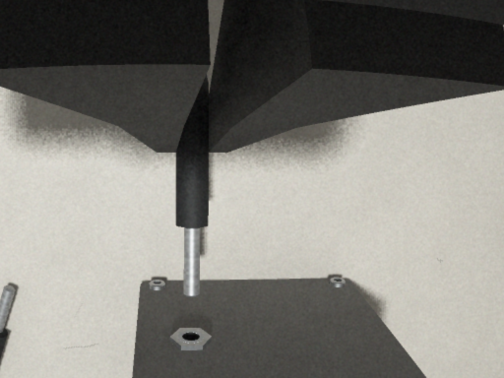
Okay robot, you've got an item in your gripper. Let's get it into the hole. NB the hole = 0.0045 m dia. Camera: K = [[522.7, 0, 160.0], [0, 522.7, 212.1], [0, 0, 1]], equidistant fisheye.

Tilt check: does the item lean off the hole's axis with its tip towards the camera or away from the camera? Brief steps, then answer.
If it were straight, the item would be seen about 65° from end-on
It's seen about 73° from end-on
Its rear end leans 73 - 65 = 8° away from the camera, so its tip points towards the camera
Final answer: Towards

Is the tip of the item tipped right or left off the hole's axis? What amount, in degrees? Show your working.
Tip at [191, 295]
30 mm back along its center line: [192, 176]
If it were straight, that would be at [193, 179]
The difference has a component of 1.7 px left
At about 4.2 px/mm, that's 1.7 / 4.2 = 0.4 mm
Its rear end leans asin(0.4 / 30) = 1° that way, so its tip points right
Final answer: Right, 1°

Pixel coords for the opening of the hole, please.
[190, 336]

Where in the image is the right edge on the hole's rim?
[199, 336]

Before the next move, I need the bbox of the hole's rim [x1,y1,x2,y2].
[182, 332, 199, 340]

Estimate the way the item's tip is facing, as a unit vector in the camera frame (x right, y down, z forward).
[0.00, 0.99, 0.13]

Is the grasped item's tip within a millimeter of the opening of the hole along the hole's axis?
No

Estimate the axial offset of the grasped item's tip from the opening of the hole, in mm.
10.8 mm

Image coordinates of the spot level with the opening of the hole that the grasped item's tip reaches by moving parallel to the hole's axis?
[190, 333]

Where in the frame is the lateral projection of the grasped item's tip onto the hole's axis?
[191, 299]
